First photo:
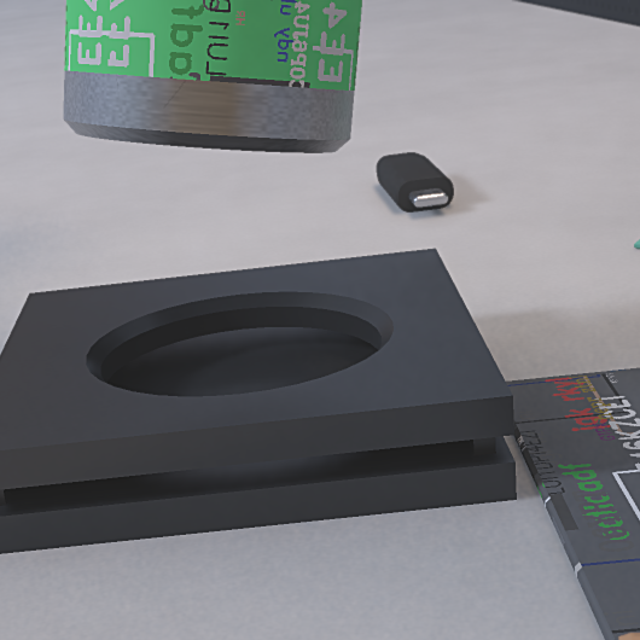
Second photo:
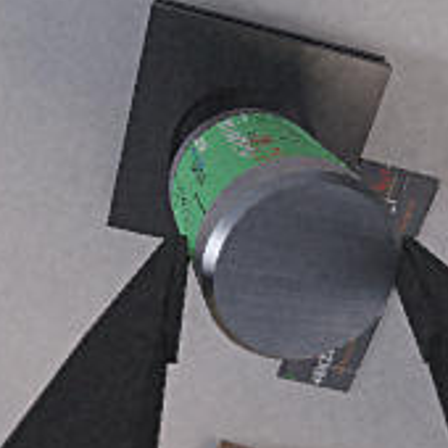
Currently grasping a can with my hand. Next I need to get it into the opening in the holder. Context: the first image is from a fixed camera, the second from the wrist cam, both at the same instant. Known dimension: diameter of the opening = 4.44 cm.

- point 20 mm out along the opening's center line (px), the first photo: [224, 213]

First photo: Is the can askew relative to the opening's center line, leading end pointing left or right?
left
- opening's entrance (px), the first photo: [239, 339]
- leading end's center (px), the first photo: [206, 141]
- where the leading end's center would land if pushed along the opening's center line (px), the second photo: [243, 143]
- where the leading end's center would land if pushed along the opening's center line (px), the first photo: [230, 330]
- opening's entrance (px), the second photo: [244, 158]

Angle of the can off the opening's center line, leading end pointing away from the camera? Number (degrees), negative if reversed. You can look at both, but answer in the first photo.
-8

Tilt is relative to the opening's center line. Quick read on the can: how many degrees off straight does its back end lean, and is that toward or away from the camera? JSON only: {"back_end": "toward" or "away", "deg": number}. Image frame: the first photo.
{"back_end": "away", "deg": 8}

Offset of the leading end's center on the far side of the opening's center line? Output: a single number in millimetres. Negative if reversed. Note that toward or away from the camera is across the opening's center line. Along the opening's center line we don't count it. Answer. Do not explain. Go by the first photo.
4.7

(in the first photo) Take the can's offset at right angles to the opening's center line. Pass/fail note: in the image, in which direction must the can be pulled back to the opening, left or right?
Right

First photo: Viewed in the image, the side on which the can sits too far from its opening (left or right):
Left
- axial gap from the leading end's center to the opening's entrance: 30.1 mm
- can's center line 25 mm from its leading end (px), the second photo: [266, 213]
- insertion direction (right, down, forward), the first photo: [0.11, 0.91, 0.40]
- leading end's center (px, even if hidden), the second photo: [244, 182]
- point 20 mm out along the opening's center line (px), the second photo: [244, 183]
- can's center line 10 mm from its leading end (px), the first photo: [210, 73]
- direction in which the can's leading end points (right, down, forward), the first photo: [-0.07, 0.96, 0.27]

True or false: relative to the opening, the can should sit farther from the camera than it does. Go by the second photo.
True

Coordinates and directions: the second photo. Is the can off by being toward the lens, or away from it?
Toward the lens, 4.9 mm.
